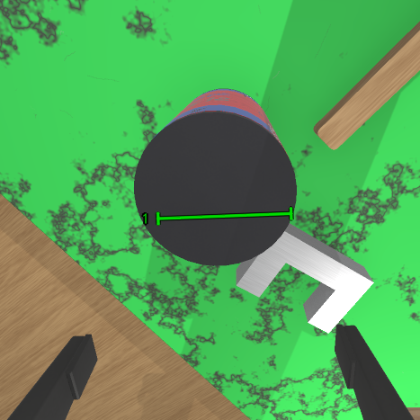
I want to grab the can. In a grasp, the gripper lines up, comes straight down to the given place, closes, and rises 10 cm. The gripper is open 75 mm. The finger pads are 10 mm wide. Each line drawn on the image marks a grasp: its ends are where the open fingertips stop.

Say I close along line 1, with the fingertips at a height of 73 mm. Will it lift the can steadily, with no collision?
No
